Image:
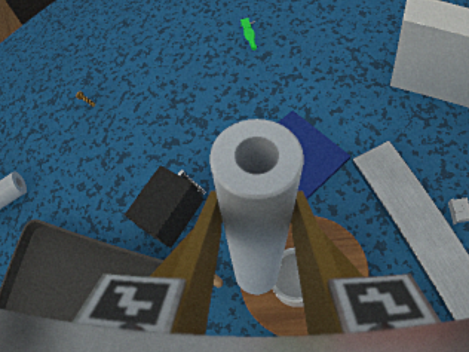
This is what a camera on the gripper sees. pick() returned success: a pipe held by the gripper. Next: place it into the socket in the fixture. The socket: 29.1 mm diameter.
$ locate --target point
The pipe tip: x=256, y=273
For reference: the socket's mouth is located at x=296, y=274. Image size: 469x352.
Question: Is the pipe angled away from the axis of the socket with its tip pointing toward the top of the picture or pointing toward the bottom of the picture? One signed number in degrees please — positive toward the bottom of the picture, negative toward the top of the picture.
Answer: 1
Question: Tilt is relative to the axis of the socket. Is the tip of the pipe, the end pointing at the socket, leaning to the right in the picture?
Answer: No
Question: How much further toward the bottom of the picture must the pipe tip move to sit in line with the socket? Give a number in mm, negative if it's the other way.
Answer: 0
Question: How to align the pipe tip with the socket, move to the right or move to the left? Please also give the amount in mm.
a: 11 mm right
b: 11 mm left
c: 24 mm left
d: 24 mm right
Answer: d
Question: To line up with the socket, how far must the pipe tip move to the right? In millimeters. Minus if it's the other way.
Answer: 24
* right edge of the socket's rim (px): x=319, y=273
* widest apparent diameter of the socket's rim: 46 px
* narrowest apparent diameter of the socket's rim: 44 px
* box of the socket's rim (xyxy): [273, 252, 319, 296]
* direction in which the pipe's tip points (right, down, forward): [0.00, 0.52, 0.85]
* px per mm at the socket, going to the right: 1.6
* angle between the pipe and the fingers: 47 degrees
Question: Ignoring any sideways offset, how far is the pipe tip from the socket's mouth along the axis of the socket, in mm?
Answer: Unclear from nearly end-on: about 3 to 27 mm. A side view would settle it.
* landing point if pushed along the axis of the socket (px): x=258, y=276
